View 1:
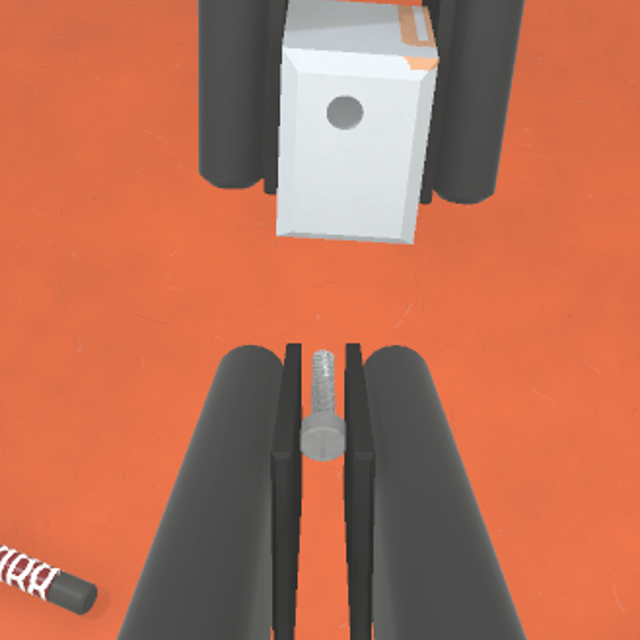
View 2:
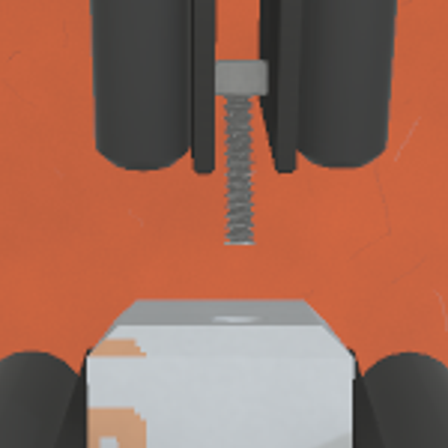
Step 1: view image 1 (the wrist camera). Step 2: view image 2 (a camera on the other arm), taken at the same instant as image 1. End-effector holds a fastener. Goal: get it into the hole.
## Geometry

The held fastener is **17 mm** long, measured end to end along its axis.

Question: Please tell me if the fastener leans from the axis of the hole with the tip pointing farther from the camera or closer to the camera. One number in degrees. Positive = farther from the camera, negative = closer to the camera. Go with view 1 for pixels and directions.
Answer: 0.4

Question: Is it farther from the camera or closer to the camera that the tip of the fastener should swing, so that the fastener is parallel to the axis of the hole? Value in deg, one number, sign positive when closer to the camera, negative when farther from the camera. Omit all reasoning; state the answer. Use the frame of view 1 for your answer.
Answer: 0.4
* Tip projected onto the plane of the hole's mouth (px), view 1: (323, 340)

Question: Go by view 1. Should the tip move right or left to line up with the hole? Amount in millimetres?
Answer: 2.1 mm right

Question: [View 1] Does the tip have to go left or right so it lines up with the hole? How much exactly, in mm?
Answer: 2.1 mm right
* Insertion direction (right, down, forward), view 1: [0.00, -0.62, 0.79]
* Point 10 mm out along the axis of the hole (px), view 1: (345, 153)
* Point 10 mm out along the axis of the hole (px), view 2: (239, 174)

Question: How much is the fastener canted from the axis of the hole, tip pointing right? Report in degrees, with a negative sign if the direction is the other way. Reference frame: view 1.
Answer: -0.9

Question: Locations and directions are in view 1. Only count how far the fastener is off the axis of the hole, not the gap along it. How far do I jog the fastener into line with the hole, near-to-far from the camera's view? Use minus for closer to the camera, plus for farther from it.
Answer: -32.9 mm

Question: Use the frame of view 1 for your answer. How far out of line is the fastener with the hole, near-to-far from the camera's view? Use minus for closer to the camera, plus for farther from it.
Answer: +32.9 mm
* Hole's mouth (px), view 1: (344, 113)
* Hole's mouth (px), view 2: (239, 319)
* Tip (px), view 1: (323, 357)
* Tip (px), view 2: (239, 244)
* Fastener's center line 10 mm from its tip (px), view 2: (238, 135)
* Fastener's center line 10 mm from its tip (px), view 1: (323, 408)
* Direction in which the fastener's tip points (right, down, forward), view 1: [-0.02, -0.61, 0.79]
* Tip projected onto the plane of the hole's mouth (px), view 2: (239, 285)
